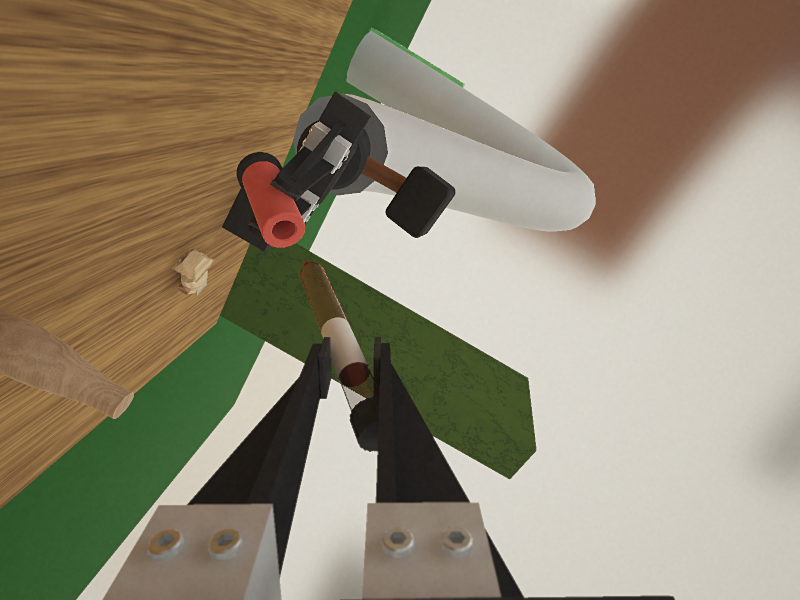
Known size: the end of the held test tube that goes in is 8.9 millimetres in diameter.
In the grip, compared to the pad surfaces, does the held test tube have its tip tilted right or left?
left
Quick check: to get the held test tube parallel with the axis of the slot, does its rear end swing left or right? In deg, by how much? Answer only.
right, 1 deg
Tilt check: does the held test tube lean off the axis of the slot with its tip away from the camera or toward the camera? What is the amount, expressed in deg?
away, 13 deg
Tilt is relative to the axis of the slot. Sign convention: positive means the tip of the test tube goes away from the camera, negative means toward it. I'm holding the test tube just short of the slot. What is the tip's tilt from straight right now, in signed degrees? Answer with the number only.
13
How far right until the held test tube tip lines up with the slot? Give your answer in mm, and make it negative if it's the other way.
-3.4
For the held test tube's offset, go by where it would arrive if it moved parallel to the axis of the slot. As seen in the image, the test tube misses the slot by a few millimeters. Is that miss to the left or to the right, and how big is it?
To the right, 3.4 mm
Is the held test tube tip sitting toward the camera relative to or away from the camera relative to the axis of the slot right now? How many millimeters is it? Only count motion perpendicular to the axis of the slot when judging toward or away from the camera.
toward, 1.8 mm
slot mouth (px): (284, 231)
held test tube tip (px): (307, 262)
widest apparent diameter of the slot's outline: 24 px
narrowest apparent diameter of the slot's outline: 19 px
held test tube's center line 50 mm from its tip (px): (341, 342)
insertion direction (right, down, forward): [-0.40, -0.69, 0.61]
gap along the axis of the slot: 24.4 mm
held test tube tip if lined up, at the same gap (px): (300, 269)
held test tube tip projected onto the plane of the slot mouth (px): (290, 224)
